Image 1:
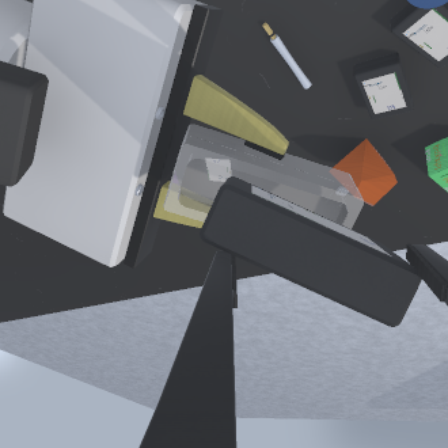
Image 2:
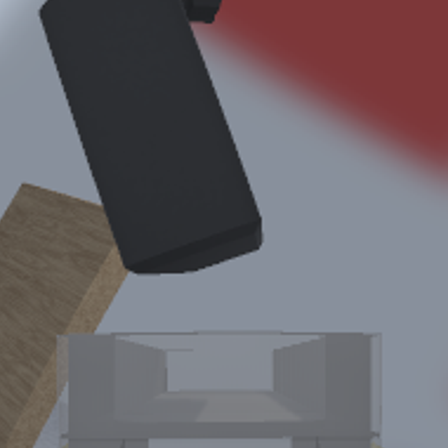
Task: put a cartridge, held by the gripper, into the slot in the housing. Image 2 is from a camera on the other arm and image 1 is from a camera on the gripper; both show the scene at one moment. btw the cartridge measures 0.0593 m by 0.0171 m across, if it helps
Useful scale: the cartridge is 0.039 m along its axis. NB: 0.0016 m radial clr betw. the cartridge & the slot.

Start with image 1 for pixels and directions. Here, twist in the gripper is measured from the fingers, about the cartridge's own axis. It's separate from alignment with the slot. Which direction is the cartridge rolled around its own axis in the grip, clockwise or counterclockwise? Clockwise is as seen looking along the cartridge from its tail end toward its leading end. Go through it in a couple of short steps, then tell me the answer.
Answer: Across its leading end, its midline runs from (288, 250) to (305, 212)
Square in the fingers, that would run from (297, 252) to (296, 210)
So it's rolled about 26° clockwise
Answer: clockwise

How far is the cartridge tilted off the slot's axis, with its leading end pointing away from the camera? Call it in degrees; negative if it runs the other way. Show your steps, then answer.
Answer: If it were straight, the cartridge would be seen about 31° from end-on
It's seen about 11° from end-on
Its tail end leans 31 - 11 = 20° toward the camera, so its leading end points away from the camera
Answer: 20

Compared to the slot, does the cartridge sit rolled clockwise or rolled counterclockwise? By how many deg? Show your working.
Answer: Across its leading end, its midline runs from (288, 250) to (305, 212)
Matched to the slot, that would run from (290, 251) to (304, 211)
So it's rolled about 6° clockwise
Answer: clockwise, 6°

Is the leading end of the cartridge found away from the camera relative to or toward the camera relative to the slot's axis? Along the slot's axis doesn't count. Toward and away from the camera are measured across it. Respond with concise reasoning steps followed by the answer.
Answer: Image 1: leading end at (297, 231), slot at (262, 204)
Image 2: leading end at (214, 258), slot at (219, 345)
Let g be the gap along the axis, d the offset away from image 1's camera, and s the offset to the right in image 1
s ≈ 10.8 mm
In image 1 it looks 10.0 mm out along the axis: 0.46 g + 0.89 d - 0.06 s = 10.0
In image 2 it looks 14.1 mm out along the axis: 1.0 g - 0.01 d - 0.03 s = 14.1
Solving: g = 14.5 mm, d = 4.5 mm
Answer: away
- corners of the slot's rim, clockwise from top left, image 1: (190, 155), (351, 205), (330, 250), (175, 203)
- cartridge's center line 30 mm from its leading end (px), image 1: (307, 249)
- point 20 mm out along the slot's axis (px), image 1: (264, 232)
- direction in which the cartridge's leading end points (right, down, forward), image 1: [0.04, -0.06, 1.00]
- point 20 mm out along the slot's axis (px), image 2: (219, 207)
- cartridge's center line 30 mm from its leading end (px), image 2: (155, 92)
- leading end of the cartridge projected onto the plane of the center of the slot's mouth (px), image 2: (214, 347)
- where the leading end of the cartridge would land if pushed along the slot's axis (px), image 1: (293, 211)

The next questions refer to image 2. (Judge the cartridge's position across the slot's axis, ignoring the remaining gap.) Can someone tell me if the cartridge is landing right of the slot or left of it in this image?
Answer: It's landing left of it.

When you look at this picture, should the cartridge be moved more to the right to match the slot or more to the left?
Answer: right
